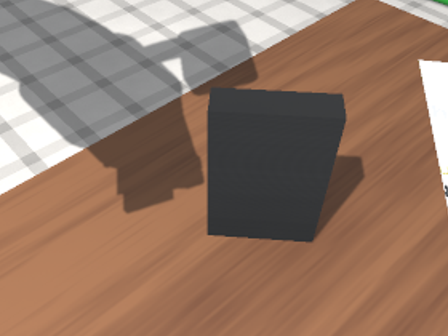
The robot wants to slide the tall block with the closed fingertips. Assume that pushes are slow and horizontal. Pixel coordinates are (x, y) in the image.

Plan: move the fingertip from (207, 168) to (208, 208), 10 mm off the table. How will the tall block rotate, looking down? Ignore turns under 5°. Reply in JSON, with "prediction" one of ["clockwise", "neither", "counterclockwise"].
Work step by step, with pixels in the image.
In the image, it goes mostly down.
The center of mass is at (267, 173). Projected to the push's height, it's at (261, 212).
The push's line passes left of the center of mass.
Pushing down, left of the center of mass, turns it counterclockwise.
Answer: {"prediction": "counterclockwise"}
